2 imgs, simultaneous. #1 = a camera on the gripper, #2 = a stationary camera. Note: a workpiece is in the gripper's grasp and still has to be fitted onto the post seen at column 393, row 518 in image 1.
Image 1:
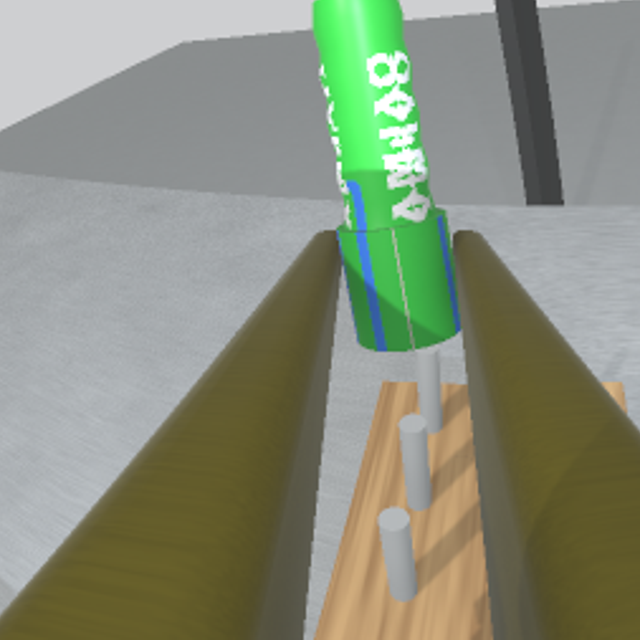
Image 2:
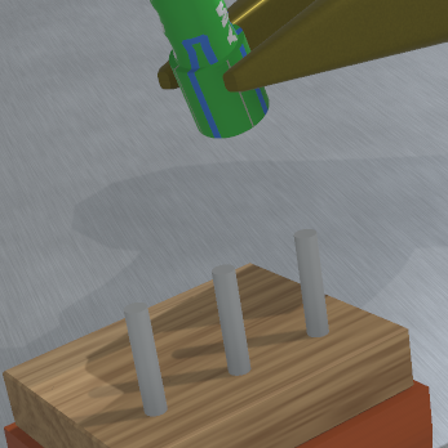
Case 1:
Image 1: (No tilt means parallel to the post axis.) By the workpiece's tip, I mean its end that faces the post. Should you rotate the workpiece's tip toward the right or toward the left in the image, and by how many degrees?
Toward the left, 4°

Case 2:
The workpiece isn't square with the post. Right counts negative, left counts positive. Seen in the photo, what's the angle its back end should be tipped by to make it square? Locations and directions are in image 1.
-4°

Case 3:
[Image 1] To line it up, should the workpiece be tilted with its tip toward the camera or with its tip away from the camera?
Tilt it 21° with its tip away from the camera.

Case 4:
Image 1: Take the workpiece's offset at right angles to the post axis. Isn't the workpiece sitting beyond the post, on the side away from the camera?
Yes

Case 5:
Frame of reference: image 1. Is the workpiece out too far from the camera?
Yes

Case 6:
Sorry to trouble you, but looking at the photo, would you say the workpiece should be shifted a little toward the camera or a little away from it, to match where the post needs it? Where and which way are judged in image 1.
toward

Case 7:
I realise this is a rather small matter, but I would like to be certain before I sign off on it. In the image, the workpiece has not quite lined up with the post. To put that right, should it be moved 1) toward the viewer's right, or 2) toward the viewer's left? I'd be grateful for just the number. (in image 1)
2

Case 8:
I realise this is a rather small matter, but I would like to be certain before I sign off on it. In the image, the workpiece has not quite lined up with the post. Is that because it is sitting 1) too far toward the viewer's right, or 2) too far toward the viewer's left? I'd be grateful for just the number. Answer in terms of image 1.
1
